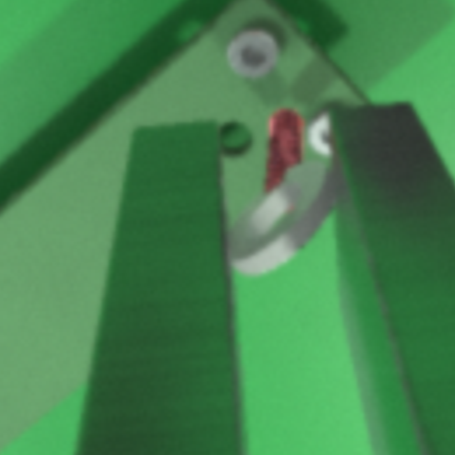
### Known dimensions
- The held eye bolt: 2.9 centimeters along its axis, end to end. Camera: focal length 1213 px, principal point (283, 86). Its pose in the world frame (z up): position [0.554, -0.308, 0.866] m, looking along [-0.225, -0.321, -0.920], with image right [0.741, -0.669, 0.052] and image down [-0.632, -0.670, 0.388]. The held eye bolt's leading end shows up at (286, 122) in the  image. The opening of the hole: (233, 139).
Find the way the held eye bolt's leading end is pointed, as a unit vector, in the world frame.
[0.06, -0.04, -1.00]

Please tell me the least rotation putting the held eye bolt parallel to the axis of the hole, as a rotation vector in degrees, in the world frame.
[3, 4, 0]

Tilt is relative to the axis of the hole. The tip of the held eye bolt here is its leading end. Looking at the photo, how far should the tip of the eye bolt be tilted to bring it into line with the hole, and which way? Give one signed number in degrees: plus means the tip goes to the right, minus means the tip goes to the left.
-4.4°

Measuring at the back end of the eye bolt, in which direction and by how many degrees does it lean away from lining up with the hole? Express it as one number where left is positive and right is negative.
+4.4°

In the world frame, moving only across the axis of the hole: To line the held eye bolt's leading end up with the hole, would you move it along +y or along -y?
+y

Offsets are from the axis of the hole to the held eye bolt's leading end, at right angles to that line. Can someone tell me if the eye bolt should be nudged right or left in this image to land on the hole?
It should be nudged left.

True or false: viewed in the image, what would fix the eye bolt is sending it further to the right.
False

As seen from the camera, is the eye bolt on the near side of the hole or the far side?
near

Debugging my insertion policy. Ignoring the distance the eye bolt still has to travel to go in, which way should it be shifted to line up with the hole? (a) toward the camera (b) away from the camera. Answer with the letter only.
b

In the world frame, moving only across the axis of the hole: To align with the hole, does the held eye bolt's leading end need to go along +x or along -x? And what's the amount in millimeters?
-x, 7.0 mm

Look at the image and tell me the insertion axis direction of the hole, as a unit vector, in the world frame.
[0.00, 0.00, -1.00]
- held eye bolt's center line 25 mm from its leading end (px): (280, 230)
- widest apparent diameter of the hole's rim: 37 px
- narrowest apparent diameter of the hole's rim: 33 px
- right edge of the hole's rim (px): (251, 137)
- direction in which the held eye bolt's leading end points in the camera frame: [0.02, -0.40, 0.92]
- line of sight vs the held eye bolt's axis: 25.1°
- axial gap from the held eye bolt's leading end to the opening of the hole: 3.2 mm
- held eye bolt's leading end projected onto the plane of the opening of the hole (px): (284, 111)
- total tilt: 4.4°
